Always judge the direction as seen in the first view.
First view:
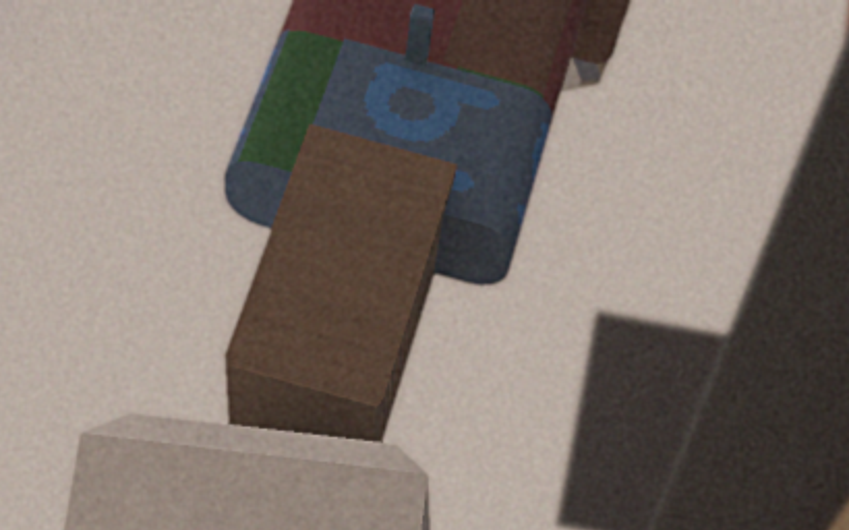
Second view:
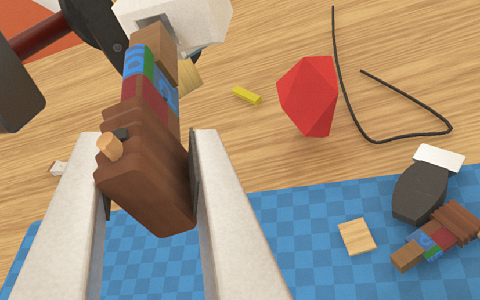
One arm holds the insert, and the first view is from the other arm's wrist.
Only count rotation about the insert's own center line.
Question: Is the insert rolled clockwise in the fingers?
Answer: Yes
